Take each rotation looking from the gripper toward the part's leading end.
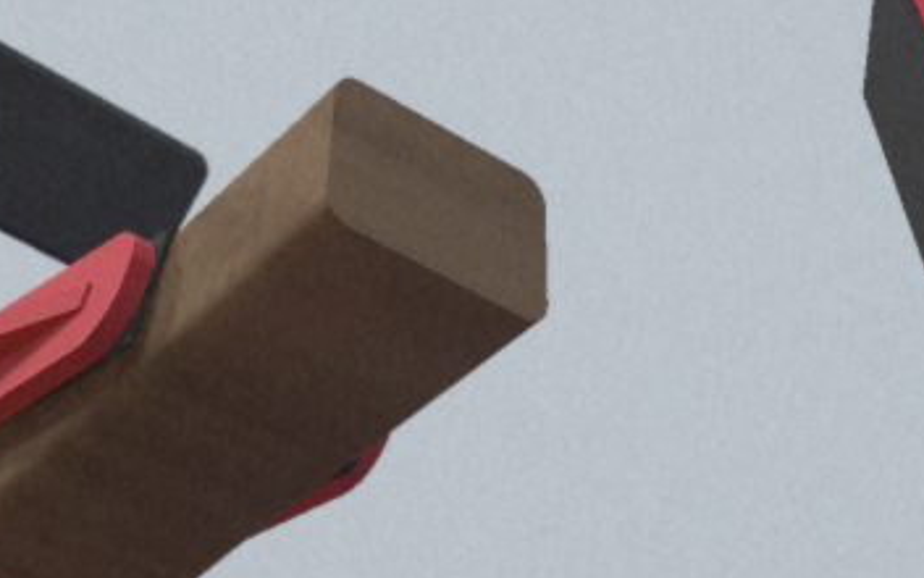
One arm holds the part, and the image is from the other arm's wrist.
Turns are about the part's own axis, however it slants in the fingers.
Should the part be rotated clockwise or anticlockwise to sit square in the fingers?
anticlockwise
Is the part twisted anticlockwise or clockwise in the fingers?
clockwise
